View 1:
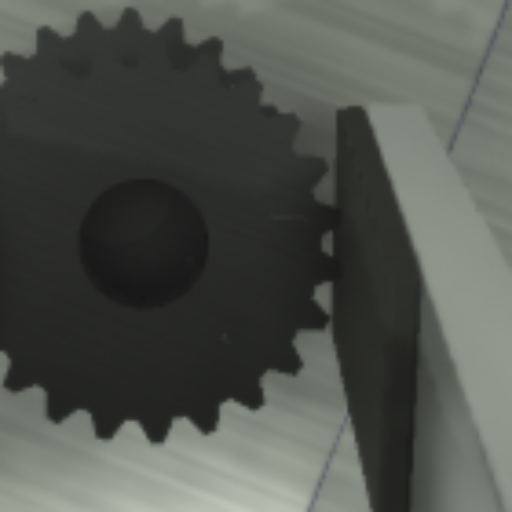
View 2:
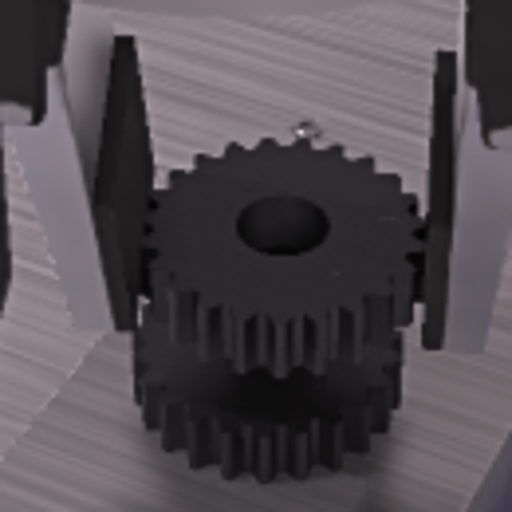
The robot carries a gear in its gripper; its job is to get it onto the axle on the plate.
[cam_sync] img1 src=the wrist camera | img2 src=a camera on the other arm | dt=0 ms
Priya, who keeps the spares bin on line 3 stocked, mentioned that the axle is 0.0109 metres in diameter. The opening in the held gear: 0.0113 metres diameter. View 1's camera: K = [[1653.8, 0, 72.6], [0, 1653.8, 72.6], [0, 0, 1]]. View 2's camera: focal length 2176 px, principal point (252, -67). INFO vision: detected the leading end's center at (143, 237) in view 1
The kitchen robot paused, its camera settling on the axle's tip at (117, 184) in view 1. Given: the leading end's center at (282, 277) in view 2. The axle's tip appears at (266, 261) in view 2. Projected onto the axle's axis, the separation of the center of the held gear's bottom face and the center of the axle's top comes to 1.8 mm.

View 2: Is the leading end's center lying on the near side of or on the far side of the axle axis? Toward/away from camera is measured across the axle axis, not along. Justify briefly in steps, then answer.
Leading end at (282, 277), axle at (266, 261)
Gap along the axis ≈ 1.8 mm
Pushed straight on, it lands at (282, 288)
Its miss has a component of 27.2 px to the near side
Scale that way ≈ 5.45 px/mm
Offset = 27.2 / 5.45 = 5.0 mm
=> Near side
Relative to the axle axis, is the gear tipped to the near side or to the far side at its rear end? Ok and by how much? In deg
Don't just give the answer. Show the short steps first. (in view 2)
If it were straight, the gear would be seen about 49° from end-on
It's seen about 49° from end-on
Its rear end leans 49 - 49 = 0°
=> 0°
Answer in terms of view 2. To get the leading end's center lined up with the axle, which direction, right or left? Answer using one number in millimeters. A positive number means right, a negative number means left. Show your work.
Leading end at (282, 277), axle at (266, 261)
Gap along the axis ≈ 1.8 mm
Pushed straight on, it lands at (282, 288)
Its miss has a component of 16.0 px right
Scale that way ≈ 8.14 px/mm
Offset = 16.0 / 8.14 = 2.0 mm
=> -2.0
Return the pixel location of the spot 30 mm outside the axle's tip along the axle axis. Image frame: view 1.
(107, 199)
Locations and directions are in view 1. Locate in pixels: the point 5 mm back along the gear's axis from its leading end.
(143, 241)
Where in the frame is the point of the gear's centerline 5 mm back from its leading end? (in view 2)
(282, 245)
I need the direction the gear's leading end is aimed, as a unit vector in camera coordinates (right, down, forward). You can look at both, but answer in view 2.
[0.00, 0.84, 0.54]
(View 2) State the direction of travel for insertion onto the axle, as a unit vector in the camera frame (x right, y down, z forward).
[0.01, 0.84, 0.54]
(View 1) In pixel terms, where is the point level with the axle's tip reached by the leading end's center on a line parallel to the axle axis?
(143, 236)
